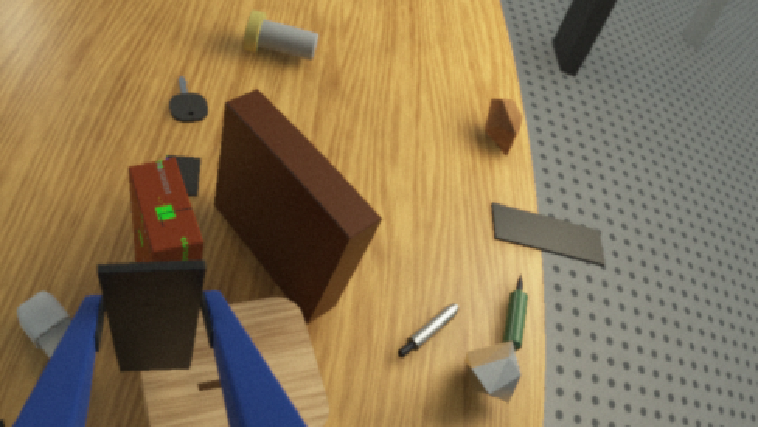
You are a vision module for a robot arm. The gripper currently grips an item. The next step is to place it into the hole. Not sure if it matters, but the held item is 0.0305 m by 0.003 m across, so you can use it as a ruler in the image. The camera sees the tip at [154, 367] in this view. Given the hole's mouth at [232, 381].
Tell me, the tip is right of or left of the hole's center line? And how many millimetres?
35 mm left

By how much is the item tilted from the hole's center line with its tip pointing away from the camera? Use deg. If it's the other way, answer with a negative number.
4
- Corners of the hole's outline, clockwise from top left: [197, 383], [265, 370], [267, 379], [198, 391]
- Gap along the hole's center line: 10 mm

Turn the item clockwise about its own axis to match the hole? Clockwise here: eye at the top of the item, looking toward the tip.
No
